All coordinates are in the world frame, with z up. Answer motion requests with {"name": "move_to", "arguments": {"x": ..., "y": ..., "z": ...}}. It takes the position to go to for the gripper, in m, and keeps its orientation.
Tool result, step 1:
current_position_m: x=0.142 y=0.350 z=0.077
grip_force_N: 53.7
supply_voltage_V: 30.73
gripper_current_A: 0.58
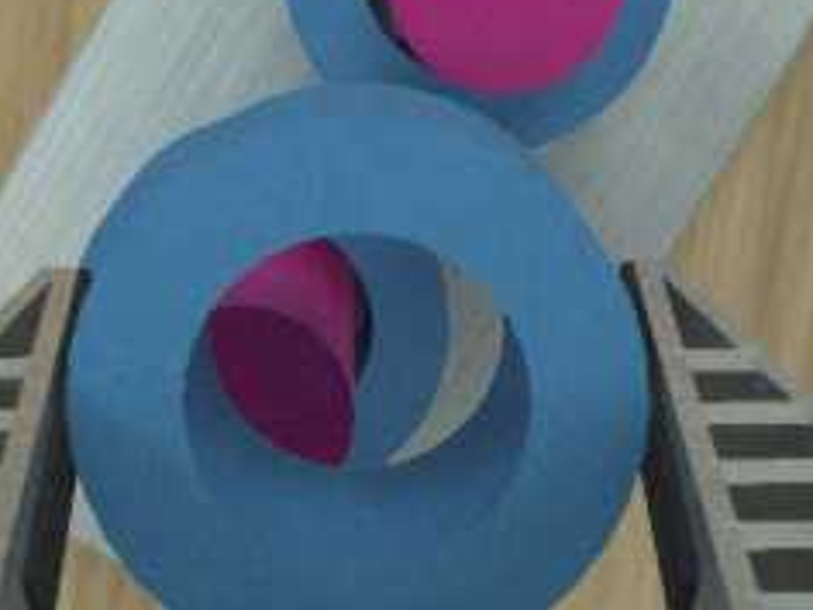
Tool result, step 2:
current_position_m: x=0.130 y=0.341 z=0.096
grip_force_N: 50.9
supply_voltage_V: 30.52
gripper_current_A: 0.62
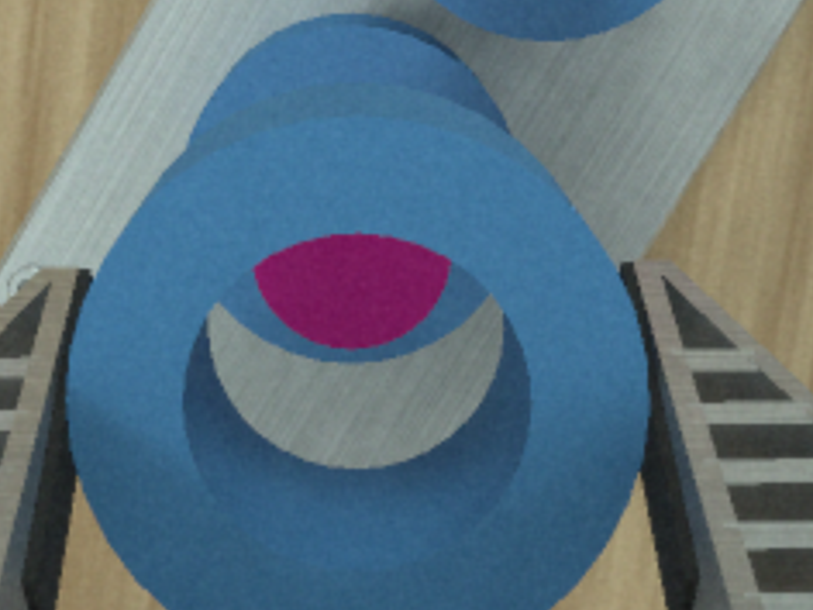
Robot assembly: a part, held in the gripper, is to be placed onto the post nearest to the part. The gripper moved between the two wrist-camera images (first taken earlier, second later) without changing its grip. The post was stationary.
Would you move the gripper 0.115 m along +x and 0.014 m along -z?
{"name": "move_to", "arguments": {"x": 0.245, "y": 0.341, "z": 0.082}}
